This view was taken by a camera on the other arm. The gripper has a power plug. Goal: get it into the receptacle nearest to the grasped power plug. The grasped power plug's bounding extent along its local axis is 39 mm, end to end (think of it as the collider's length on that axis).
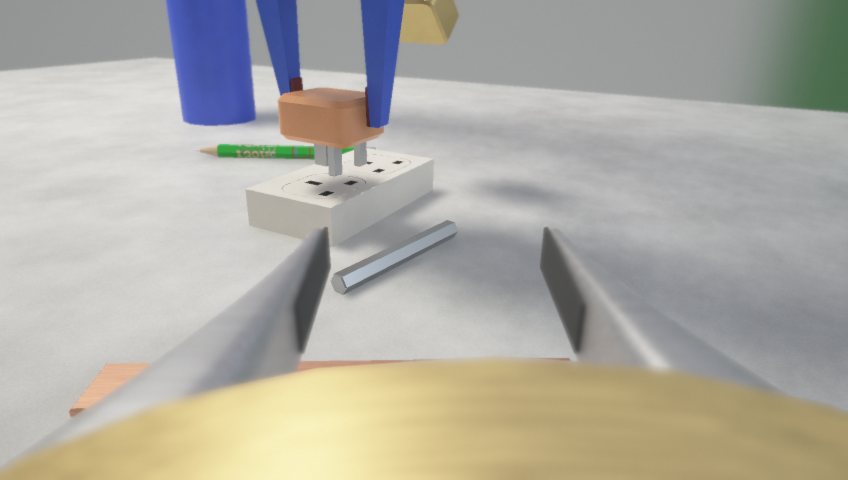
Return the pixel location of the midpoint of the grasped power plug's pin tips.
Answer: [334, 167]
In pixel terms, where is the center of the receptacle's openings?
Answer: [324, 185]
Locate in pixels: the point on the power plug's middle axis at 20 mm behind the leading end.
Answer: [332, 130]
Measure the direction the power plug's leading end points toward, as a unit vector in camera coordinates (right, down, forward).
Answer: [-0.02, 0.92, 0.39]
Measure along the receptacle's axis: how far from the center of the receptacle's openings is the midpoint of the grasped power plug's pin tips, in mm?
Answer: 10.2 mm
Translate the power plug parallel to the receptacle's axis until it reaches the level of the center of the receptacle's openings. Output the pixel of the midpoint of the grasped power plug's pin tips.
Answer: [334, 185]
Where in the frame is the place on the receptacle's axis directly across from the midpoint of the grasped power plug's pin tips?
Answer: [323, 166]
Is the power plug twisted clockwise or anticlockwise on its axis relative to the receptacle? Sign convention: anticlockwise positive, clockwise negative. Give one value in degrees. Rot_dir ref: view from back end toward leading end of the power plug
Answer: -1
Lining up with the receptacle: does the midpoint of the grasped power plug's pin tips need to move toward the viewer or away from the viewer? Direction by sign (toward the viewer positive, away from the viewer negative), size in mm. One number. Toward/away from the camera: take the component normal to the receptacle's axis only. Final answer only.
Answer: -1.0
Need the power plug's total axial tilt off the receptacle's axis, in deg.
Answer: 0
